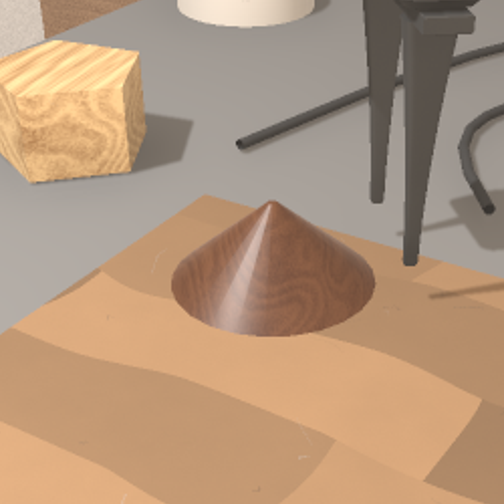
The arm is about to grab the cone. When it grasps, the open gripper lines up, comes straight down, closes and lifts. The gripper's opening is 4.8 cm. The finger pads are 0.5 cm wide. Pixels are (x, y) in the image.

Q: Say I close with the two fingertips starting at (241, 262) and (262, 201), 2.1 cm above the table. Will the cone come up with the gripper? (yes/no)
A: no
